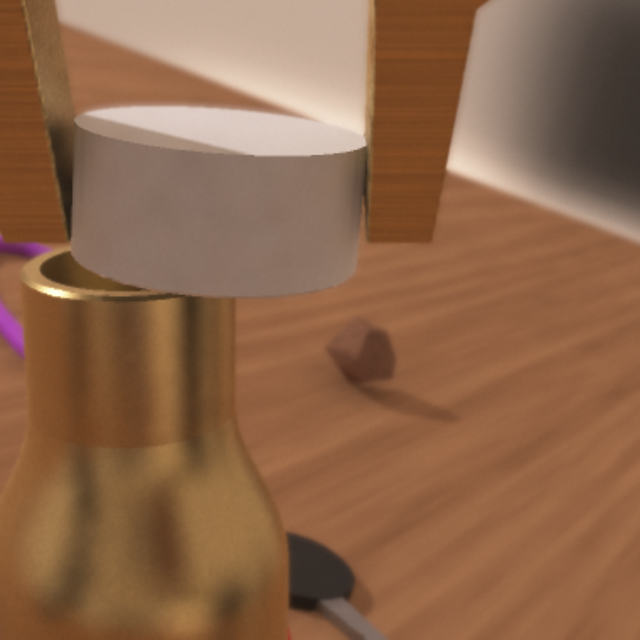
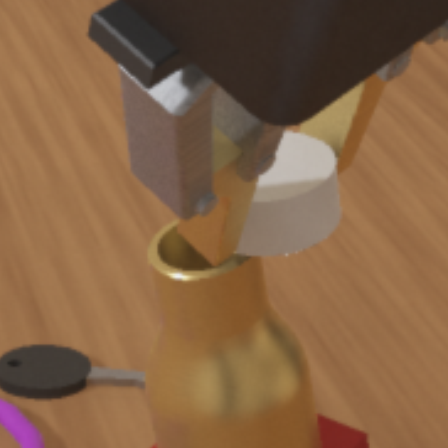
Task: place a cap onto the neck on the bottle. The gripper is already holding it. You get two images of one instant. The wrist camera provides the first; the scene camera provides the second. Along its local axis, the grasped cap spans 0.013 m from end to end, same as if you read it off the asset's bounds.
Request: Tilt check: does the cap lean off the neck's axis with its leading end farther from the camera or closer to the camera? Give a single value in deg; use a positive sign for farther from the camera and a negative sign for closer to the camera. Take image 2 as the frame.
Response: -3
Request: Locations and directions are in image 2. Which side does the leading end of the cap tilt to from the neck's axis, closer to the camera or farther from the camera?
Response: Closer
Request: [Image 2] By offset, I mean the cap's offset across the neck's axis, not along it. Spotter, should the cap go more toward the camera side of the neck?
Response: No
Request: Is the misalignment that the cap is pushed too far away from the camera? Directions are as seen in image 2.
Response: No
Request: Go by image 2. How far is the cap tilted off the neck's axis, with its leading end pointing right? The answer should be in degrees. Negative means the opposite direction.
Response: -2
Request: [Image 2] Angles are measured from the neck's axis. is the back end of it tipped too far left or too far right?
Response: right
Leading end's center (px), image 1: [215, 258]
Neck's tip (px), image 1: [129, 265]
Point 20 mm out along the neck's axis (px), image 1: [124, 77]
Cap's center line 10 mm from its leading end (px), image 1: [221, 156]
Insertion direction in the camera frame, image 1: [-0.02, 0.95, 0.30]
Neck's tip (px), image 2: [202, 243]
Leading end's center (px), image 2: [272, 219]
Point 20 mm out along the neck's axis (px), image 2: [187, 161]
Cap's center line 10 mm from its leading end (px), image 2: [267, 177]
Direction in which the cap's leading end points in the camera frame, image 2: [0.12, 0.88, 0.45]
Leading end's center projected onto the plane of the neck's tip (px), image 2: [275, 236]
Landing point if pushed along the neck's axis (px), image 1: [215, 298]
